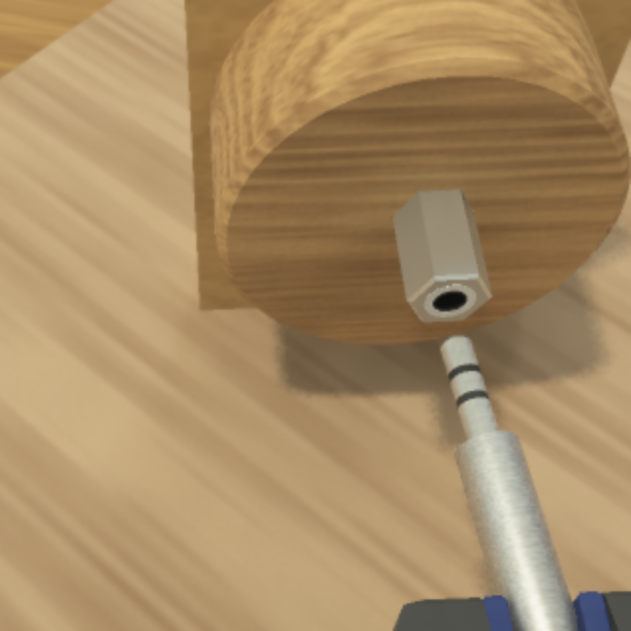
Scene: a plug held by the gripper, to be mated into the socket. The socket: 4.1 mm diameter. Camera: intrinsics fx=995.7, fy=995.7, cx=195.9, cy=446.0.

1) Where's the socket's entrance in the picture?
(450, 301)

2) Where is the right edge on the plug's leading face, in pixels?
(465, 339)

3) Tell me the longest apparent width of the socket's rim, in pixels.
36

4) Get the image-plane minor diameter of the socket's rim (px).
20

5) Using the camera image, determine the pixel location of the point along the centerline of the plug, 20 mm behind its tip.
(501, 497)

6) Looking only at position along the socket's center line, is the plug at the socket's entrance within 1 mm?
No

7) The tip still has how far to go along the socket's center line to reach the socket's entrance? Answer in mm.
6 mm

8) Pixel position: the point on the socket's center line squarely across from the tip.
(458, 343)

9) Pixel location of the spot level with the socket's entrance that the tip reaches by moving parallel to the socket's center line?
(446, 299)

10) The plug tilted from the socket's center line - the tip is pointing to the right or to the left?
Left

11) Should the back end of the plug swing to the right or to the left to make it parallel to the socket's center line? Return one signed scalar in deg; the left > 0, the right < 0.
5

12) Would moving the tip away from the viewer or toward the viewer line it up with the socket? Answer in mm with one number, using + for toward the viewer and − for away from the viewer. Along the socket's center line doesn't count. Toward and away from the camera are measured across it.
0

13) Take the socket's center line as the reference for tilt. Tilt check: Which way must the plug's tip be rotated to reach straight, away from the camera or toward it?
The tip must be rotated 2° away from the camera.

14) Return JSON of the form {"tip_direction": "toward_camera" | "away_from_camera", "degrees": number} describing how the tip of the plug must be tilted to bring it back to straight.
{"tip_direction": "away_from_camera", "degrees": 2}

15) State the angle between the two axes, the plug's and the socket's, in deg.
5
